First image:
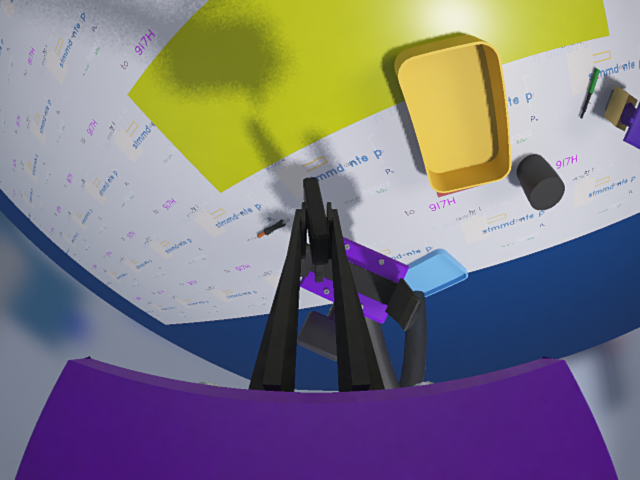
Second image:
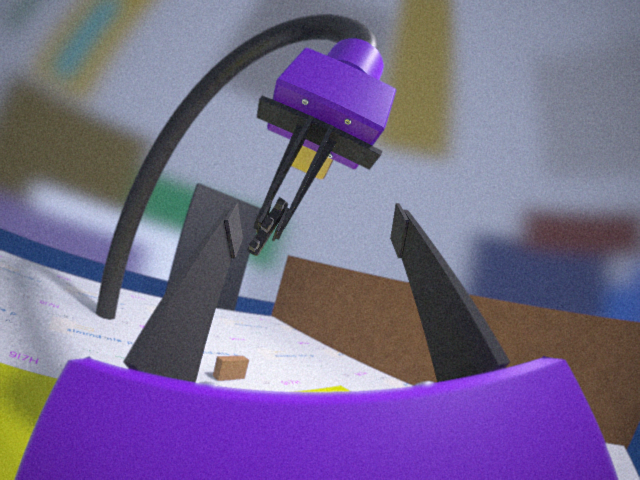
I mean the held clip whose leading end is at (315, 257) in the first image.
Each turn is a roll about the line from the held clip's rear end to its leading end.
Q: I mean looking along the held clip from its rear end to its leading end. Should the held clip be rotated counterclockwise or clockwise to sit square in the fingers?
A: Clockwise

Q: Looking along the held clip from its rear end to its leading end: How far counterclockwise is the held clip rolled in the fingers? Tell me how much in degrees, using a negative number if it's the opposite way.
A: 7.4

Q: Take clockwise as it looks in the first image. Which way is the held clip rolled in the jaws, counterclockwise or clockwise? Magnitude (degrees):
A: Counterclockwise, 7.4°
